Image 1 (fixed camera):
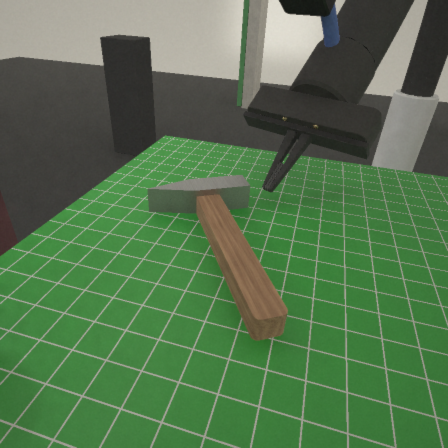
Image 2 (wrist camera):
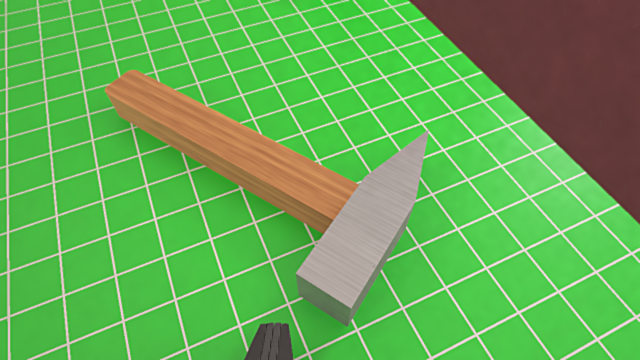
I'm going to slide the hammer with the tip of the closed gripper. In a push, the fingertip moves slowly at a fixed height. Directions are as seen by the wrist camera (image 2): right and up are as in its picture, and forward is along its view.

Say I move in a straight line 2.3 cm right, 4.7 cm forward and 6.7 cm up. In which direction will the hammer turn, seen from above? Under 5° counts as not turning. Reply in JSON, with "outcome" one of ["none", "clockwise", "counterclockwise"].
{"outcome": "clockwise"}
